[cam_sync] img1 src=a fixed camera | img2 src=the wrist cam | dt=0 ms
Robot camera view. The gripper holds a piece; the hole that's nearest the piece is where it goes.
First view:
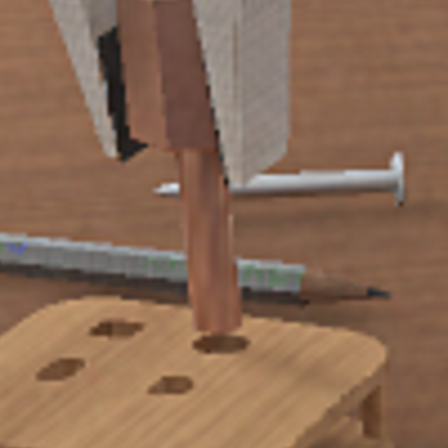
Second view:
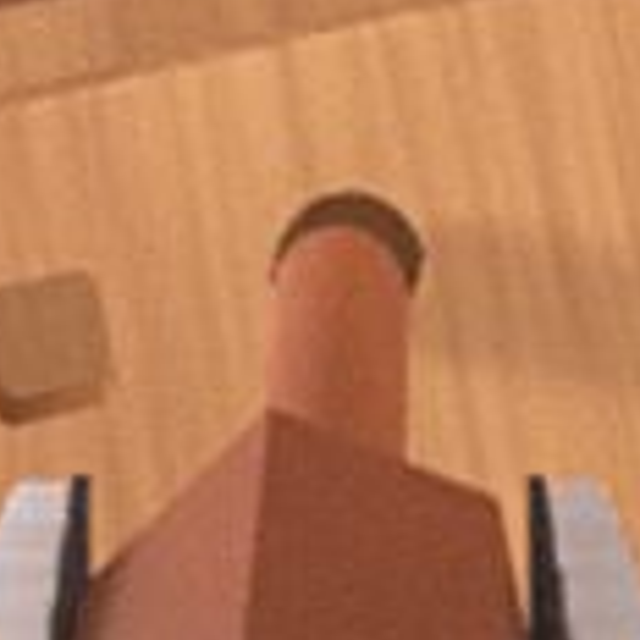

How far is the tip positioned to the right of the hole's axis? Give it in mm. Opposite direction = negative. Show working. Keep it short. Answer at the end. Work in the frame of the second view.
Tip at (340, 299), hole at (349, 276)
Gap along the axis ≈ 3.5 mm
Pushed straight in, it lands at (339, 274)
Its miss has a component of 10.0 px left
Scale that way ≈ 14.35 px/mm
Offset = 10.0 / 14.35 = 0.7 mm
Final answer: -0.7
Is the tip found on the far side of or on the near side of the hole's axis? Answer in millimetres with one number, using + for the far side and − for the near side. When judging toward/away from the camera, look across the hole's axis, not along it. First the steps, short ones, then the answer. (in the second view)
The second view: tip at (340, 299), hole at (349, 276)
The first view: tip at (217, 325), hole at (221, 344)
Let g be the gap along the axis, d the offset away from the second view's camera, and s the offset to the right in the second view
s ≈ -0.7 mm
In the second view it looks 1.3 mm out along the axis: 0.41 g + 0.91 d = 1.3
In the first view it looks 3.4 mm out along the axis: 0.93 g - 0.29 d - 0.21 s = 3.4
Solving: g = 3.5 mm, d = -0.1 mm
Final answer: -0.1
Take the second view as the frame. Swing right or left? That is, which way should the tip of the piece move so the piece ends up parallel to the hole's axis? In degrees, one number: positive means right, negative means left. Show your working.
Tip at (340, 299)
30 mm back along its center line: (323, 585)
If it were straight, that would be at (351, 587)
The difference has a component of 28.5 px left
At about 18.82 px/mm, that's 28.5 / 18.82 = 1.5 mm
Its rear end leans asin(1.5 / 30) = 3° that way, so its tip points right
Final answer: -3
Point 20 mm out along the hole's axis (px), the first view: (215, 241)
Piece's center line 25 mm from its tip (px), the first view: (204, 195)
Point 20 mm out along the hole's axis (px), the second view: (357, 442)
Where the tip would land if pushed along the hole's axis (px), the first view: (218, 343)
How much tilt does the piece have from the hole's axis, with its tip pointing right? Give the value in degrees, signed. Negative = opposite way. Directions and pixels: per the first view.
2
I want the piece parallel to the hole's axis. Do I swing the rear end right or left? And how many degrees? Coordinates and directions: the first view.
2° right
